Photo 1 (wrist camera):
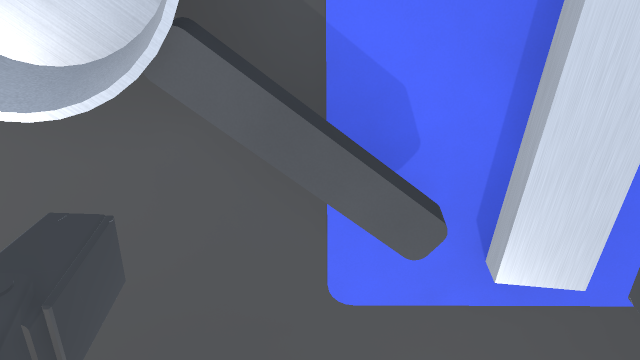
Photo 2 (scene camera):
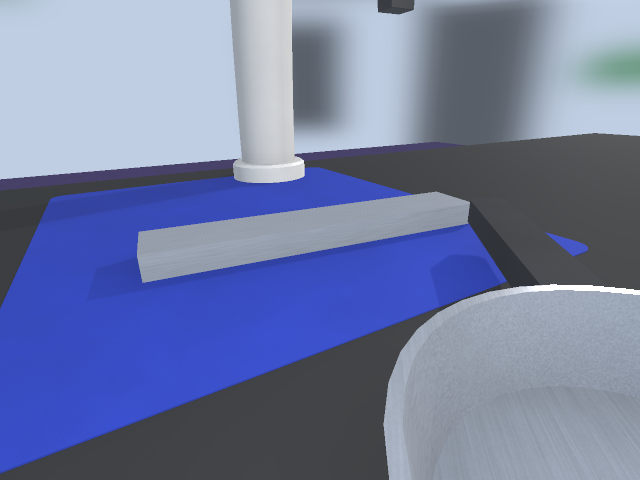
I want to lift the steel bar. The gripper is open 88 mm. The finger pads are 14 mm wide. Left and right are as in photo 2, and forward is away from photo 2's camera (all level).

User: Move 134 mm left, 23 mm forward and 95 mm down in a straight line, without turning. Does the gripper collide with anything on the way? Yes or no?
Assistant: No
